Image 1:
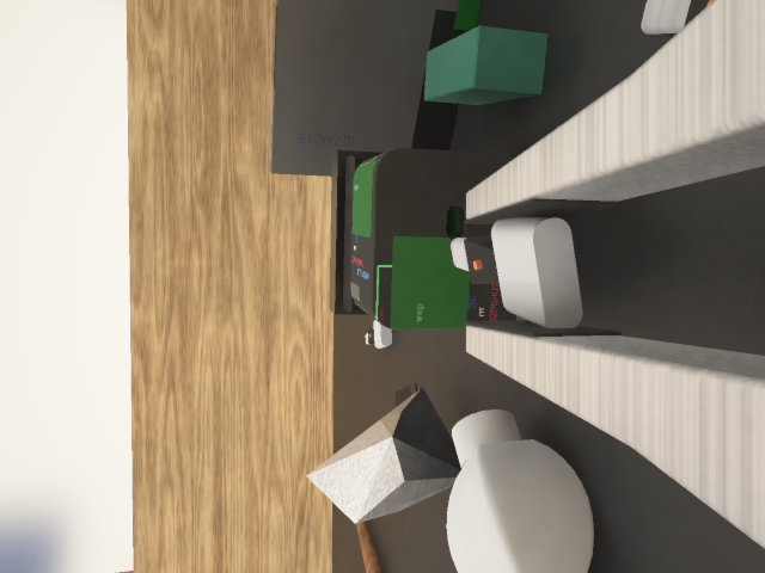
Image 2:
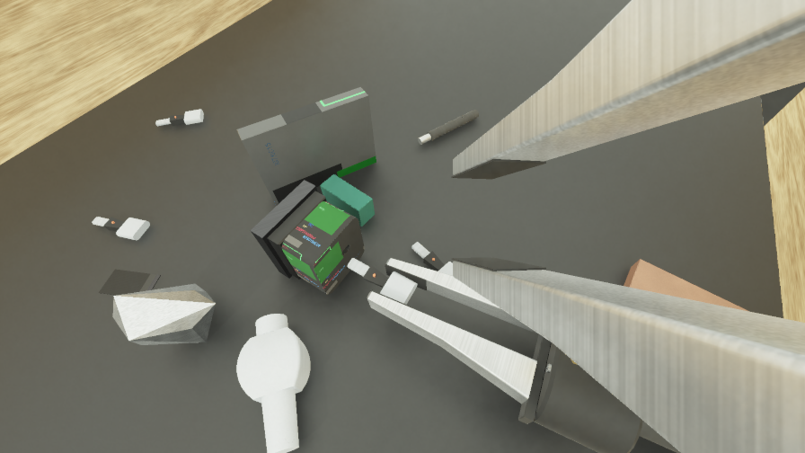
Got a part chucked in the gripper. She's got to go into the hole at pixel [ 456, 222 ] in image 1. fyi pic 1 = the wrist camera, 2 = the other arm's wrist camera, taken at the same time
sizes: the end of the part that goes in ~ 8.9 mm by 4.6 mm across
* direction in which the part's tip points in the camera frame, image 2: [-0.83, -0.41, 0.37]
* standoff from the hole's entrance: 12 mm
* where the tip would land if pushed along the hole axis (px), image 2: (338, 255)
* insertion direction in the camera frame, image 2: [-0.84, -0.43, 0.33]
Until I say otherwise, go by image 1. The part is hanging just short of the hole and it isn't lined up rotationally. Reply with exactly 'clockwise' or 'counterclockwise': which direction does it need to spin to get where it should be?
clockwise
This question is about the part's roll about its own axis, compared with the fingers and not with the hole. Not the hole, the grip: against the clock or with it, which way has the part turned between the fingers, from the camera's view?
against
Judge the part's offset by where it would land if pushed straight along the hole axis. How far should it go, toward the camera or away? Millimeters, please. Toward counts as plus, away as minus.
-3 mm
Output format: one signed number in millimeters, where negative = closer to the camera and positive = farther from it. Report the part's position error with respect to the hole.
-3
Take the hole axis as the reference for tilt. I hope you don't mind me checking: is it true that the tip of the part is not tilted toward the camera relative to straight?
Yes
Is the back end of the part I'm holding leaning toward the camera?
Yes.
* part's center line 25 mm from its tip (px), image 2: (375, 277)
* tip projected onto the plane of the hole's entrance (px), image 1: (444, 250)
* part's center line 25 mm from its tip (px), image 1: (493, 260)
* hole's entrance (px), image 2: (345, 250)
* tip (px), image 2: (350, 262)
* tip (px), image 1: (459, 252)
